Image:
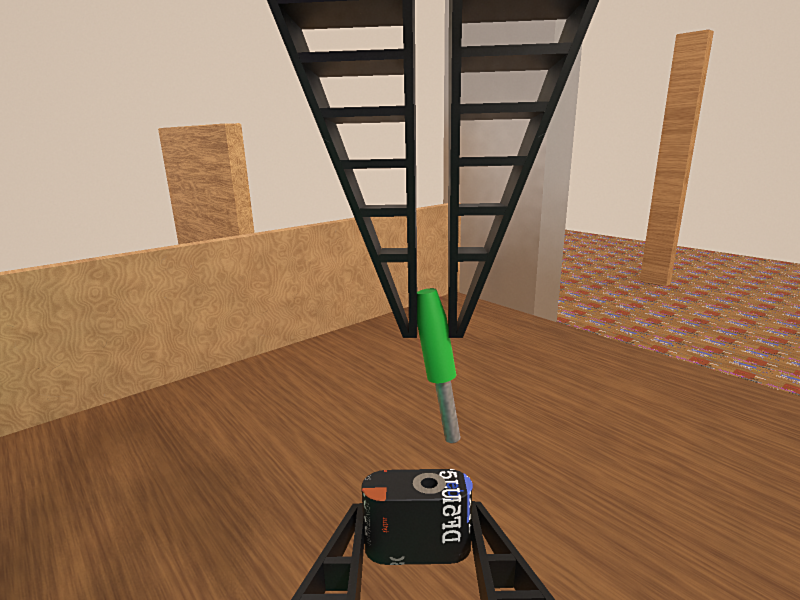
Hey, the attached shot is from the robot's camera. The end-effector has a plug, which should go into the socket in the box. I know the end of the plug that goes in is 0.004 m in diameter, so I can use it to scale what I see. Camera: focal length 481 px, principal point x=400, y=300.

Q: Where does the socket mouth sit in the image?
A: x=429, y=483
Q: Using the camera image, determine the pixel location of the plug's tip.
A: x=453, y=440
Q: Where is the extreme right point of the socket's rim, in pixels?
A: x=437, y=483
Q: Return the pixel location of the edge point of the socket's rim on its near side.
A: x=429, y=488
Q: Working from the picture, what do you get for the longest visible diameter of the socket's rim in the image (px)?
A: 17 px
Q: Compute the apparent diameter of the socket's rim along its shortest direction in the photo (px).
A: 11 px
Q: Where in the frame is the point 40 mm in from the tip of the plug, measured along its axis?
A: x=426, y=291
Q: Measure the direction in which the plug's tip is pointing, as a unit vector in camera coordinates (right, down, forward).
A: [0.18, 0.95, 0.26]
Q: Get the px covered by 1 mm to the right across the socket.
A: 3.9
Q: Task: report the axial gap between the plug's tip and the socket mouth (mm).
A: 10.5 mm
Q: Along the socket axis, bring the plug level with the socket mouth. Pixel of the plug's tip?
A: x=452, y=476
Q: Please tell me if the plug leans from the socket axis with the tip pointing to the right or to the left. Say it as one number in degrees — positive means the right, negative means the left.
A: 9.4
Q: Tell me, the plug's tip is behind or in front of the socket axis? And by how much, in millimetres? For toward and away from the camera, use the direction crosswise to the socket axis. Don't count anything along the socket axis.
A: behind, 3.2 mm
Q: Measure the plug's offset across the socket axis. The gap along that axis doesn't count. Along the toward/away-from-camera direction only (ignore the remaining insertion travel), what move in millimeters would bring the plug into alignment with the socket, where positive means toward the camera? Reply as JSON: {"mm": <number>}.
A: {"mm": 3.2}
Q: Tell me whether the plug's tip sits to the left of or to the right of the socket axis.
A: right
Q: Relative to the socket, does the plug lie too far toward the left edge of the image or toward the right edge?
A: It lies too far toward the right edge.
